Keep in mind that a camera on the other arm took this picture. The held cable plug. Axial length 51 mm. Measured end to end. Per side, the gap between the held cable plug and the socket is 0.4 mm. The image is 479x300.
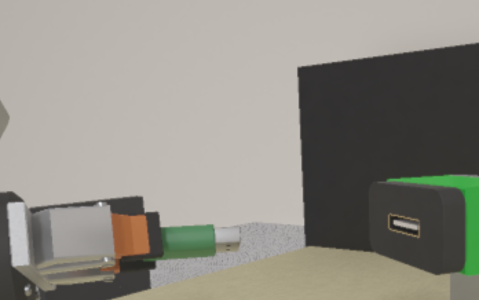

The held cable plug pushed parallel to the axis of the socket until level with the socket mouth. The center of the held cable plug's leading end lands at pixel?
(402, 223)
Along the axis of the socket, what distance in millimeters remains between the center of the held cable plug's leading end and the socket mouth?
92.6 mm
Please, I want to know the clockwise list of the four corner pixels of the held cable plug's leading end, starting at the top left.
(239, 226), (240, 242), (238, 251), (237, 237)
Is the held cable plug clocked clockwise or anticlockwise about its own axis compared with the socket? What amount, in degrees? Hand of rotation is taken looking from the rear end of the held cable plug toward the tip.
18° anticlockwise
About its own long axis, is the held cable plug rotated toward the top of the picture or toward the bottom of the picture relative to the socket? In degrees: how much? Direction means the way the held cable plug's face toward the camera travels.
18° up
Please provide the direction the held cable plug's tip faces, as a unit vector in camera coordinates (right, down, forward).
[0.97, -0.06, 0.22]
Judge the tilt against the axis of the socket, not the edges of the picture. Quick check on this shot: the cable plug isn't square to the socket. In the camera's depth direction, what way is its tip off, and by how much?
Toward the camera, 10°
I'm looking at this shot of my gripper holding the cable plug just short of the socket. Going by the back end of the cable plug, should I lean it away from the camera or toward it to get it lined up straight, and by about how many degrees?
Toward the camera, 10°
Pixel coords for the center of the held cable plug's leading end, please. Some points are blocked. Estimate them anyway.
(239, 239)
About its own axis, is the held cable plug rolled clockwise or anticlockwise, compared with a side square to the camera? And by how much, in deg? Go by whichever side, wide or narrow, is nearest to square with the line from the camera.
9° anticlockwise
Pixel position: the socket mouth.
(403, 225)
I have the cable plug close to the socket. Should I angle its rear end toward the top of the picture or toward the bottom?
Bottom
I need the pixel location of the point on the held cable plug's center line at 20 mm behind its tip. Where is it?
(197, 242)
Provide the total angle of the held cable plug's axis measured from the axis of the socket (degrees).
10
